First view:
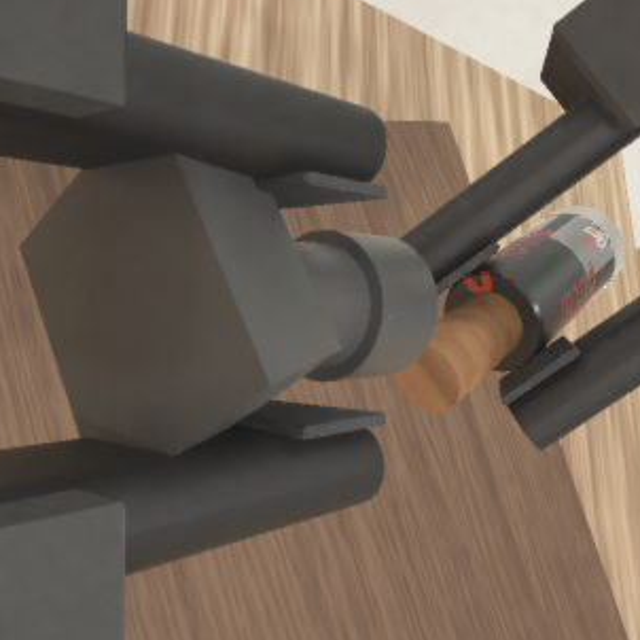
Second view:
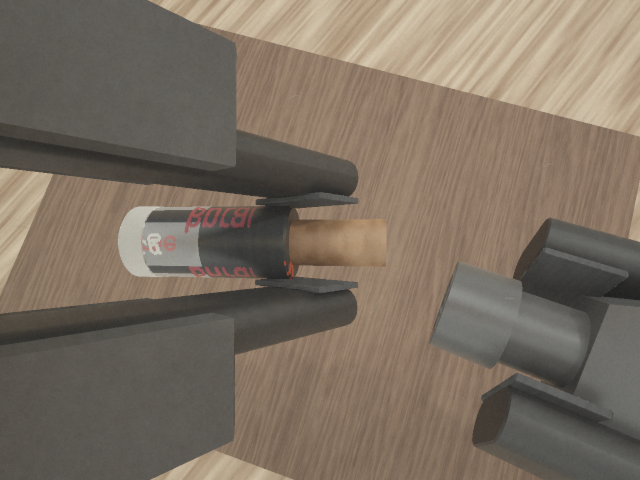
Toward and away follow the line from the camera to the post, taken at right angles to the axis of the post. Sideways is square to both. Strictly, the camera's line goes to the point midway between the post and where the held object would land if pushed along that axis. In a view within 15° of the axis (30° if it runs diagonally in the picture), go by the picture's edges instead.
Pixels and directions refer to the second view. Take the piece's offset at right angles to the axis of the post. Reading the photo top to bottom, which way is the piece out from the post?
Toward the bottom
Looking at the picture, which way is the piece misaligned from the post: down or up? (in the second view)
Down
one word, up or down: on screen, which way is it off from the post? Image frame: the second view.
down
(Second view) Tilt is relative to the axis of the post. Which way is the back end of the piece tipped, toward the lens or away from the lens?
Toward the lens
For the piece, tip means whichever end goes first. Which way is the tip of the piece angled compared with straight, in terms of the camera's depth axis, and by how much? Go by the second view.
Away from the camera, 9.0°
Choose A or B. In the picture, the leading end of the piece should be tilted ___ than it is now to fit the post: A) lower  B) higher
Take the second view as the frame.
A
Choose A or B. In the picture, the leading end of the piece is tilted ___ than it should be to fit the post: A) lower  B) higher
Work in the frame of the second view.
B
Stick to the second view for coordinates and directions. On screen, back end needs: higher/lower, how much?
Higher, 18.9°
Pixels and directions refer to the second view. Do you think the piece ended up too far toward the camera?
Yes
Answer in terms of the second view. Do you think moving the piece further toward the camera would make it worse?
Yes
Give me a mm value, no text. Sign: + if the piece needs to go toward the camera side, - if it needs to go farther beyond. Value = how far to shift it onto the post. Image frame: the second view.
-10.9
